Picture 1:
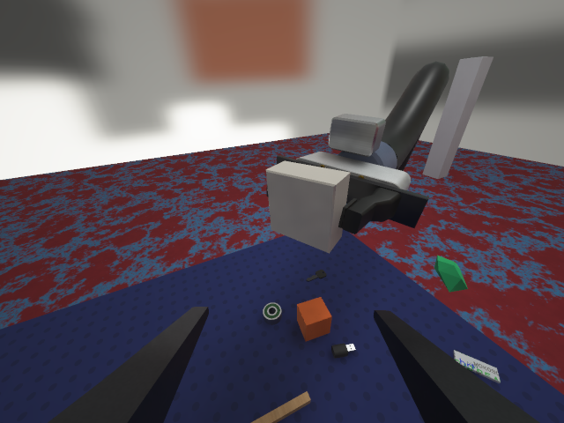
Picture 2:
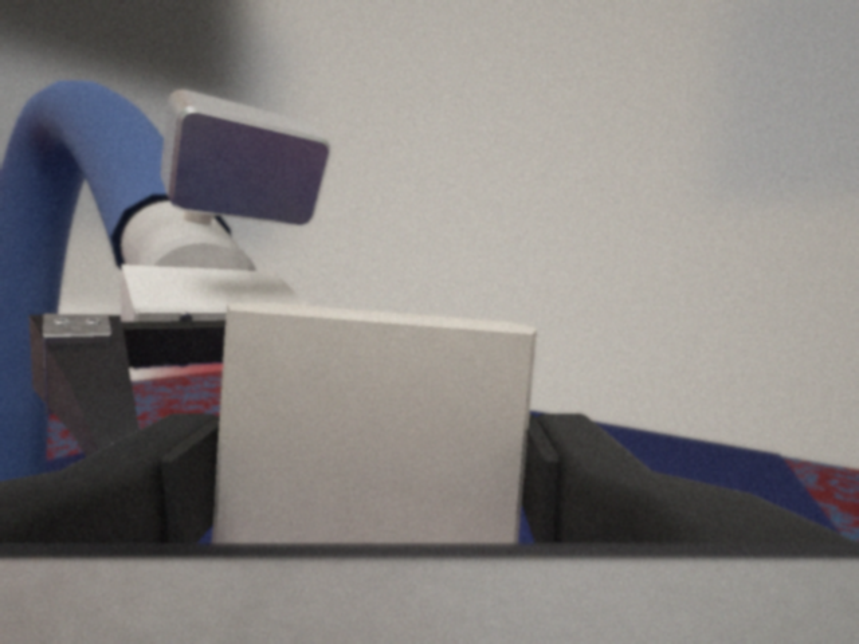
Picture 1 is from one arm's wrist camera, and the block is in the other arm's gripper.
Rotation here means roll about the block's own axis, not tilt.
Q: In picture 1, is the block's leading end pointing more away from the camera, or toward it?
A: Toward
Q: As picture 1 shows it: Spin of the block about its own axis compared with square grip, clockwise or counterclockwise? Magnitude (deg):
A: 4.7° counterclockwise
